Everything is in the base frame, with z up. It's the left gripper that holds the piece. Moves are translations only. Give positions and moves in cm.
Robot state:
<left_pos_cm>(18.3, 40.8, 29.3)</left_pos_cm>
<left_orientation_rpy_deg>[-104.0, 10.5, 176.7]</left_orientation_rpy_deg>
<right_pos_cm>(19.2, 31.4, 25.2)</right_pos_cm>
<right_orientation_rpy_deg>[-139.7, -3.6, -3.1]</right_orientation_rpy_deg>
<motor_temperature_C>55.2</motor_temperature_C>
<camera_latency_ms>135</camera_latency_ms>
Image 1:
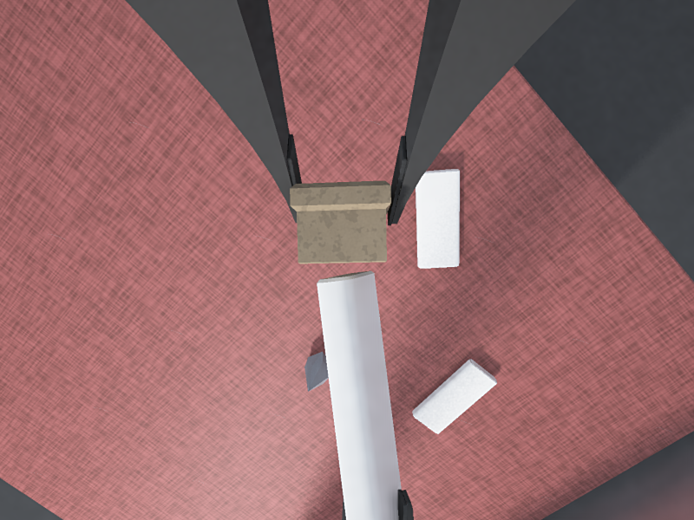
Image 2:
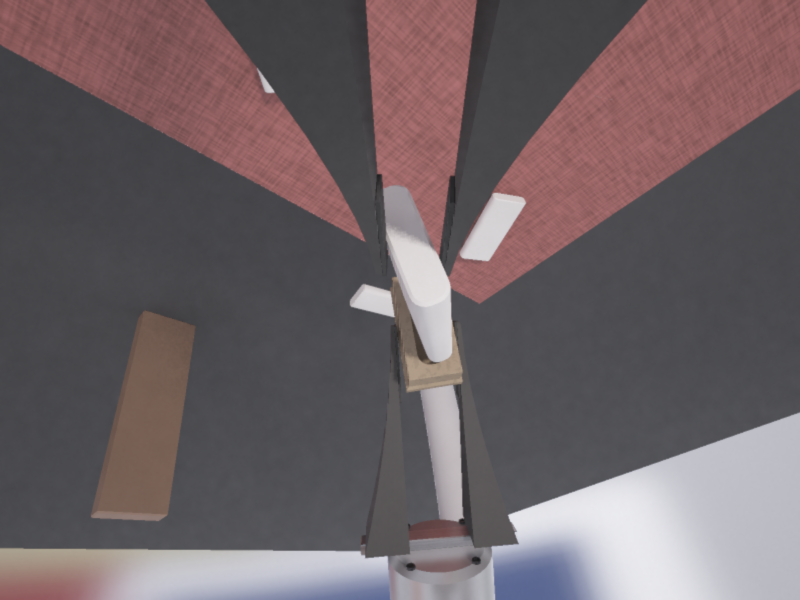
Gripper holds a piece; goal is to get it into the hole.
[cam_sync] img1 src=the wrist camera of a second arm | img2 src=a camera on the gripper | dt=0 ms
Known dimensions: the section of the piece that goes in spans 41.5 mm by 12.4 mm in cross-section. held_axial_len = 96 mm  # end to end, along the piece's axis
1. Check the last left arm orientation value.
[-104.0, 10.5, 176.7]
